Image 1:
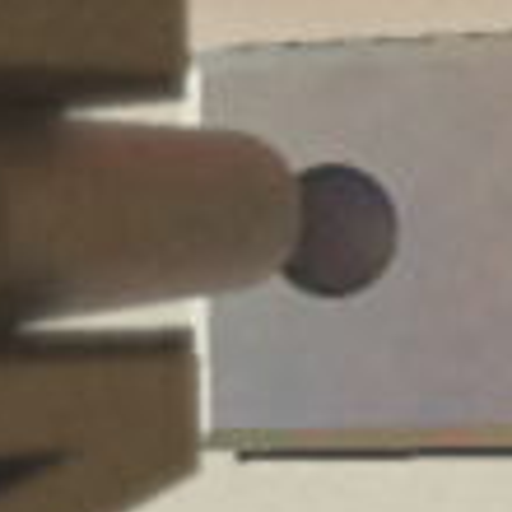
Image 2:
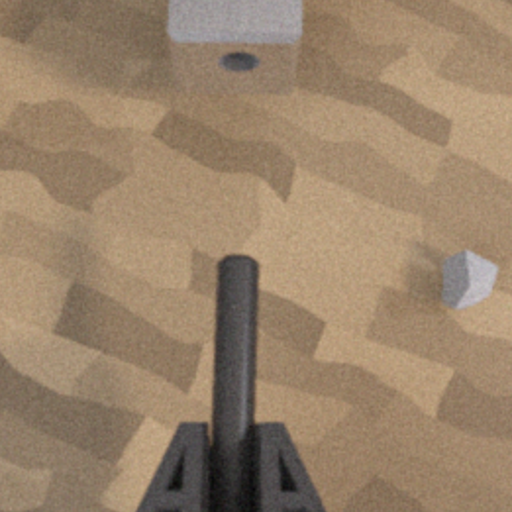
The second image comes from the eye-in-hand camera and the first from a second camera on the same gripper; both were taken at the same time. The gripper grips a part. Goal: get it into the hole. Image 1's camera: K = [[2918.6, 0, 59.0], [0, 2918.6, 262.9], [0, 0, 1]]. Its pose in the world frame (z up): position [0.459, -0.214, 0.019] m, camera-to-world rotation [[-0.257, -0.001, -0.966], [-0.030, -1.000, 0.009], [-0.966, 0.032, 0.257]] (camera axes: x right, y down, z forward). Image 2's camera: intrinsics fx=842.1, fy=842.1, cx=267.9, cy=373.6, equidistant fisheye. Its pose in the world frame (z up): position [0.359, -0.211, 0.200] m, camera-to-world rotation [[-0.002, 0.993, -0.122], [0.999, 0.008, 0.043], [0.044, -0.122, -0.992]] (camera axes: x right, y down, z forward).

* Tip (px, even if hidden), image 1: (227, 211)
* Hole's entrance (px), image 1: (331, 230)
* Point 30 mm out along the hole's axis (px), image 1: (236, 224)
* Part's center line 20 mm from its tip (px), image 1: (123, 214)
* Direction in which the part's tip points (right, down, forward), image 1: [0.28, -0.02, 0.96]
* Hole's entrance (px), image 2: (239, 62)
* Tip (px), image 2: (238, 258)
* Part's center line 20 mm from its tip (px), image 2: (235, 364)
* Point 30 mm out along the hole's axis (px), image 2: (237, 202)
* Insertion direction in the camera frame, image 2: [0.00, -0.99, 0.12]
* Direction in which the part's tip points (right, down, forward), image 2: [0.03, -0.99, 0.14]
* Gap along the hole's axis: 40.4 mm
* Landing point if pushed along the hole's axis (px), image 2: (241, 66)
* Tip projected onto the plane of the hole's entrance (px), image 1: (358, 223)

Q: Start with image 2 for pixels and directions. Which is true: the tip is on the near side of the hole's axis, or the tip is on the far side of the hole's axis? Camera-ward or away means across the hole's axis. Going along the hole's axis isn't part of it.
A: Far side

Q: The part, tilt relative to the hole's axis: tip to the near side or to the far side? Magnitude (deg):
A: Far side, 1°

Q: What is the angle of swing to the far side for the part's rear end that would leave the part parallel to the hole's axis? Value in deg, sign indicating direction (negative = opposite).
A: 1

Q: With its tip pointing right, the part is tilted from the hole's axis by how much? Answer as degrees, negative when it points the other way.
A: 1
